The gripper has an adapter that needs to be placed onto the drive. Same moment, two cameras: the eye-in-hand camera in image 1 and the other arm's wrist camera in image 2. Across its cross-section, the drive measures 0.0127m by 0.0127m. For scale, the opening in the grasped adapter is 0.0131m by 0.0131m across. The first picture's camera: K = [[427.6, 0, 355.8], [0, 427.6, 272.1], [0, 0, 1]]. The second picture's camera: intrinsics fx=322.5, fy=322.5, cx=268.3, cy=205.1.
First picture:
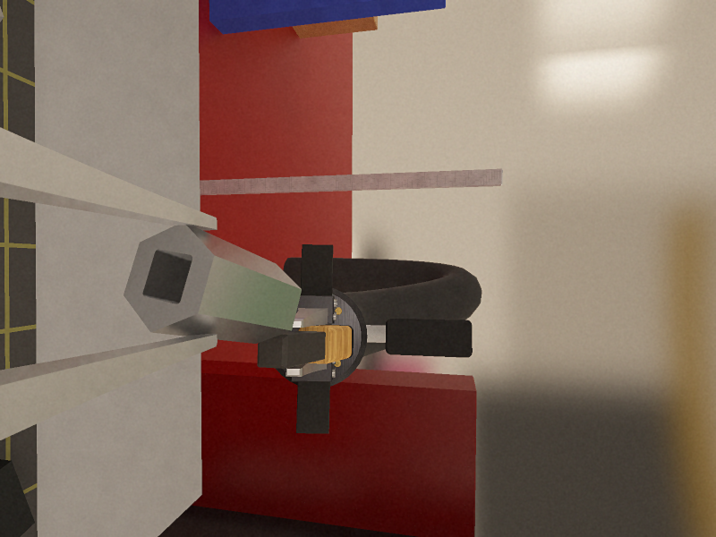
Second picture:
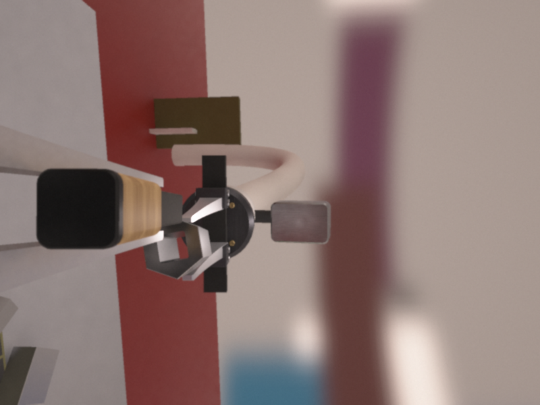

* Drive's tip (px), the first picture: (270, 351)
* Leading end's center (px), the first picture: (266, 303)
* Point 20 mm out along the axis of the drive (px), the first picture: (241, 355)
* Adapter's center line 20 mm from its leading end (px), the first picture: (234, 294)
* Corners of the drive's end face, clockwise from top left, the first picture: (258, 336), (283, 337), (282, 366), (257, 364)
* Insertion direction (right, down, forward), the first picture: [0.30, 0.10, 0.95]
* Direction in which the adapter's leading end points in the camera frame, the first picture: [0.34, 0.21, 0.92]
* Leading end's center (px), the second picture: (172, 247)
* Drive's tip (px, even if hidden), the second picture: (168, 208)
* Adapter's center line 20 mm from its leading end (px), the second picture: (180, 246)
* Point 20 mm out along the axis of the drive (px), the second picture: (179, 208)
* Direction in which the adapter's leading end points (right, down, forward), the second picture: [0.09, -0.12, -0.99]
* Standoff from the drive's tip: 5 mm
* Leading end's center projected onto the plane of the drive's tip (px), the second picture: (169, 248)
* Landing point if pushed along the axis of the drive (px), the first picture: (273, 303)
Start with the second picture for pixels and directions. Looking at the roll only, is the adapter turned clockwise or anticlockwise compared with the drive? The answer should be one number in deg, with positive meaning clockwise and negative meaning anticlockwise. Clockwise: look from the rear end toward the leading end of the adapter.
+10.4
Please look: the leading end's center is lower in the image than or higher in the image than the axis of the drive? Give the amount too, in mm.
18 mm lower
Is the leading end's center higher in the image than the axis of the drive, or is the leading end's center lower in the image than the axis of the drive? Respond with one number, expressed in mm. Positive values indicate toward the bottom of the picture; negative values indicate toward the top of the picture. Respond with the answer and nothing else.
+18
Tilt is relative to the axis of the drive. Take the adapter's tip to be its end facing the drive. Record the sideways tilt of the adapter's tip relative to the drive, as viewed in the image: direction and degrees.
Right, 2.6°
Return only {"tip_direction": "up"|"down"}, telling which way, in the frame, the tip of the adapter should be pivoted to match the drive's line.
{"tip_direction": "down"}
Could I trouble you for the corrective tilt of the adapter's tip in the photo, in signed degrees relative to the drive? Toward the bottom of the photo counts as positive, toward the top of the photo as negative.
+6.3°
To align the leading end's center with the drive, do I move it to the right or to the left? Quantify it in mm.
0 mm
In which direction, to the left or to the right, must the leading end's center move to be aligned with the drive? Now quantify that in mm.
0 mm
